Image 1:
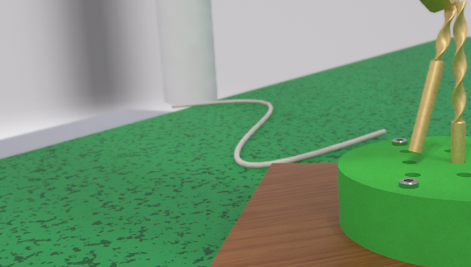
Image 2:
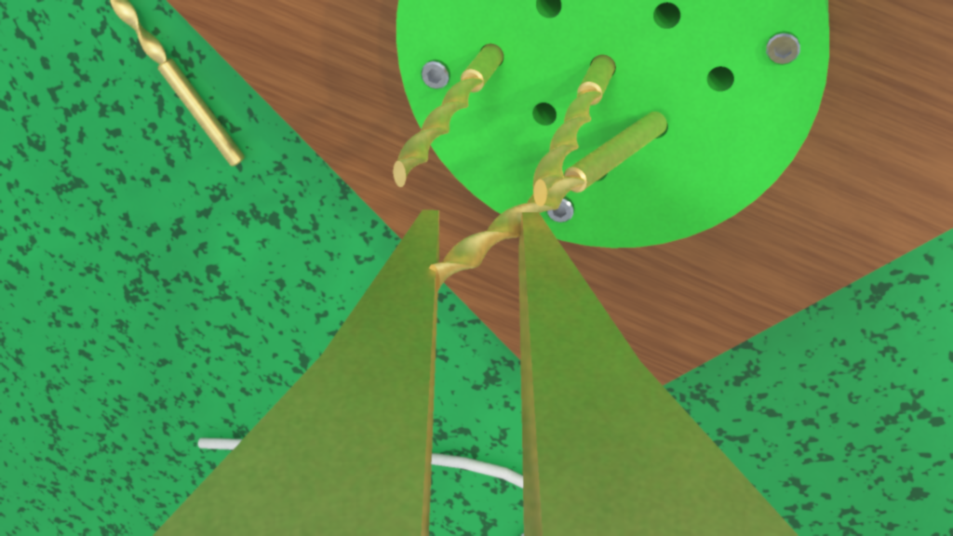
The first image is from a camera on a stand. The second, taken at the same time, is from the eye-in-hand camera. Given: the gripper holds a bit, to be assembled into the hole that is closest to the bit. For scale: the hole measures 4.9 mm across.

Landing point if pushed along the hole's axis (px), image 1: [414, 163]
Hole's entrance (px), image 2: [655, 126]
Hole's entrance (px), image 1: [409, 162]
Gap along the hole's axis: 3.7 mm
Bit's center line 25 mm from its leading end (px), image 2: [591, 168]
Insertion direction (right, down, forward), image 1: [0.06, 0.98, 0.21]
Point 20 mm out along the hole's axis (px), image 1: [409, 103]
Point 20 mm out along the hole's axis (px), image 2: [640, 173]
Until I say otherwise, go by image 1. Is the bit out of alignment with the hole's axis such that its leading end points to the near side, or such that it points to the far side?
Near side
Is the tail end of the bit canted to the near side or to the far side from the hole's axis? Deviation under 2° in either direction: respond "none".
Far side
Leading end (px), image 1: [414, 153]
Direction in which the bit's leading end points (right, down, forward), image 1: [-0.23, 0.97, 0.06]
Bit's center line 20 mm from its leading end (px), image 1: [429, 93]
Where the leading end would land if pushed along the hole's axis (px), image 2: [659, 114]
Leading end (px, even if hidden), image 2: [656, 122]
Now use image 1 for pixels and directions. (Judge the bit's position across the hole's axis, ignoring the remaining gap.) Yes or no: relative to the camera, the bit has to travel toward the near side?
No
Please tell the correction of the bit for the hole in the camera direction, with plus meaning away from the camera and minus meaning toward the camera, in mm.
+2.1 mm
